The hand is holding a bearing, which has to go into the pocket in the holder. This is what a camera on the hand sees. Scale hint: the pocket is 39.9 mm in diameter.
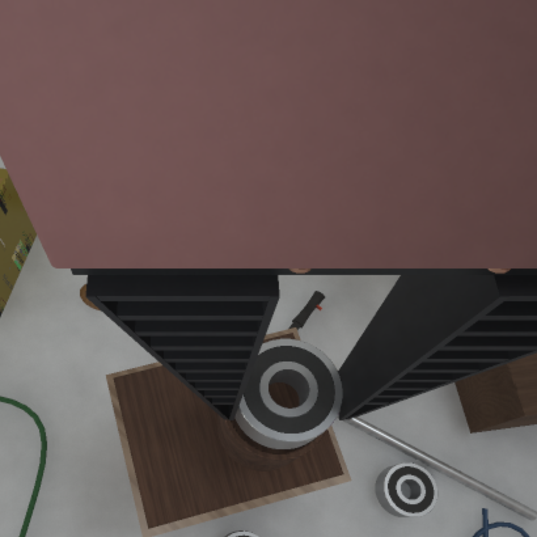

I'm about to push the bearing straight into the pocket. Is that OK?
Yes. It's lined up and straight, so guide it straight in.
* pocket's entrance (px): (276, 405)
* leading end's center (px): (280, 400)
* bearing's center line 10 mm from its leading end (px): (285, 393)
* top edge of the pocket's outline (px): (274, 360)
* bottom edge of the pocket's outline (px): (279, 453)
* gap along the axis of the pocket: 7 mm
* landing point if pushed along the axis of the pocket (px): (277, 405)
